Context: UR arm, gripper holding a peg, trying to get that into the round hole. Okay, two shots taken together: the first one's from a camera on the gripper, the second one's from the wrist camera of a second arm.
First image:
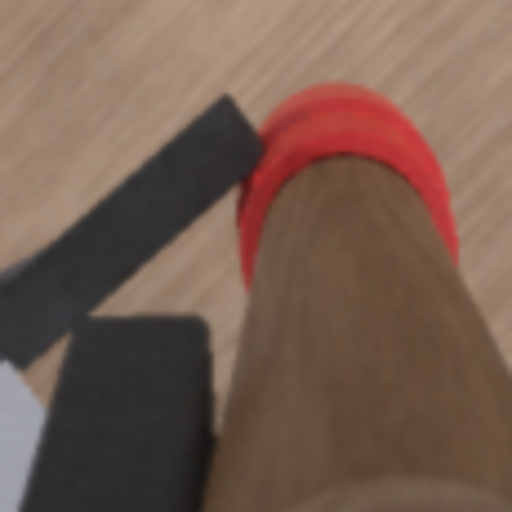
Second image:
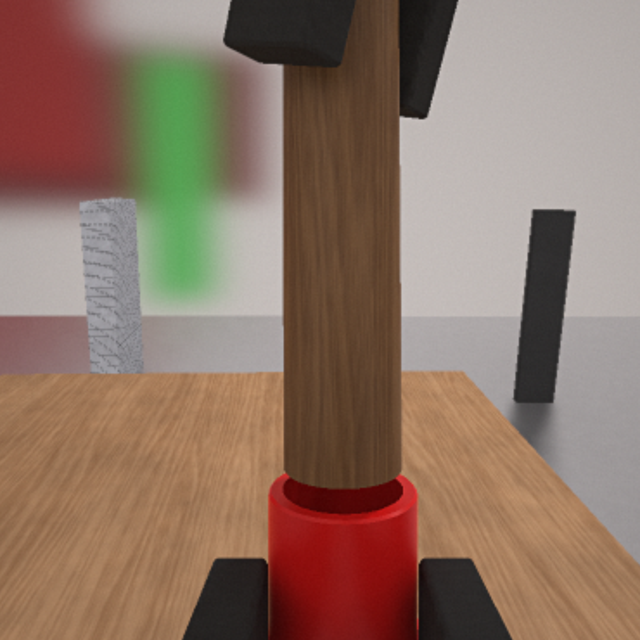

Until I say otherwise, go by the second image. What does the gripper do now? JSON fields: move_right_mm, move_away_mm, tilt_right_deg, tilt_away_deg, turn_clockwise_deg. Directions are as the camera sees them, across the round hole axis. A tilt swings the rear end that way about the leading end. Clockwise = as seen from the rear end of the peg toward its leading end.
{"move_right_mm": 0.0, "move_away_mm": 0.0, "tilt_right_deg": 0, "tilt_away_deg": 0, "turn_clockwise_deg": 0}
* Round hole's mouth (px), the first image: (348, 249)
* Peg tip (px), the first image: (349, 255)
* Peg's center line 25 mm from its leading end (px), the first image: (357, 314)
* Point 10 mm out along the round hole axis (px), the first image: (351, 269)
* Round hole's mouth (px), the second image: (342, 486)
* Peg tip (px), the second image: (342, 465)
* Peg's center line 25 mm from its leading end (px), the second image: (341, 306)
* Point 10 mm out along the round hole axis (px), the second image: (342, 423)
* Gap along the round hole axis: 3.4 mm
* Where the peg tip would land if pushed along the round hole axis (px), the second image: (342, 486)
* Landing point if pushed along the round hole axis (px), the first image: (348, 249)
